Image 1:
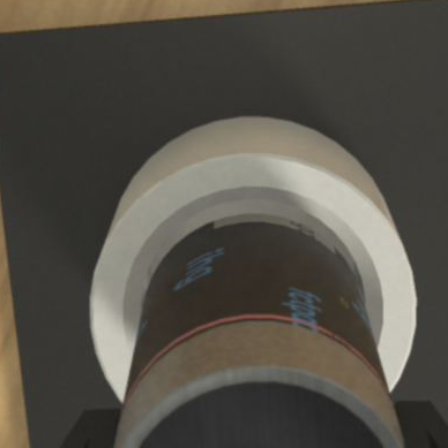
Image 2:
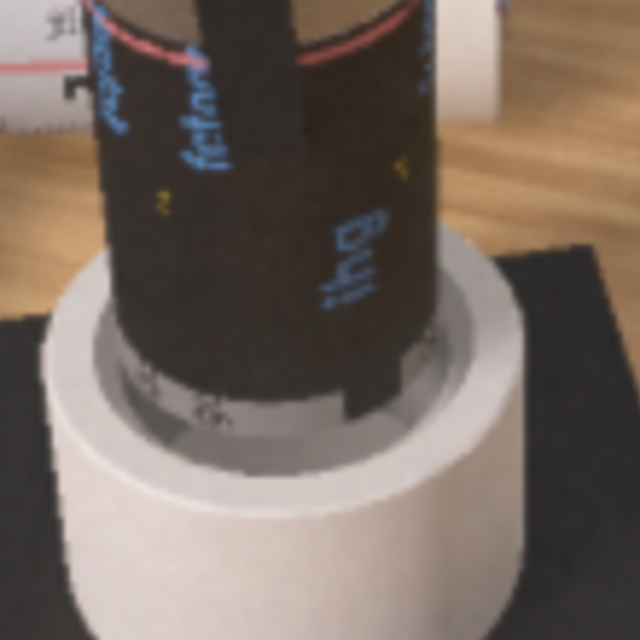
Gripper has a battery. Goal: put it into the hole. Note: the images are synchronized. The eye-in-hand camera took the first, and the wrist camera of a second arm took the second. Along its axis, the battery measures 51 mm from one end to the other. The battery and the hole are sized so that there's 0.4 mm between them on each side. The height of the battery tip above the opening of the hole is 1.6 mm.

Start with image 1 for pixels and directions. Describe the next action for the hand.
It's lined up and straight, so guide it straight in.
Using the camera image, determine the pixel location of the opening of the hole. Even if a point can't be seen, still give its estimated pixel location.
(253, 313)
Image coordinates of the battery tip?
(253, 320)
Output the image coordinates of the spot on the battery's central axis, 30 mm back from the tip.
(257, 421)
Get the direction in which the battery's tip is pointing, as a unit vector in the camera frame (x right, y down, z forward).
[-0.03, -0.18, 0.98]
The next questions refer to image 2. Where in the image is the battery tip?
(279, 324)
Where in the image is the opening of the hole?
(284, 339)
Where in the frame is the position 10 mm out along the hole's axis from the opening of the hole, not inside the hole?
(278, 246)
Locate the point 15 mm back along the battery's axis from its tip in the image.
(270, 183)
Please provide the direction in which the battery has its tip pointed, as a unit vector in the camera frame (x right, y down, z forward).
[0.00, 0.77, 0.64]
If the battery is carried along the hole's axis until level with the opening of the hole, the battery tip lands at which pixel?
(280, 339)
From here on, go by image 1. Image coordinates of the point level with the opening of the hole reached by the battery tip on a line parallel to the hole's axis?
(253, 316)
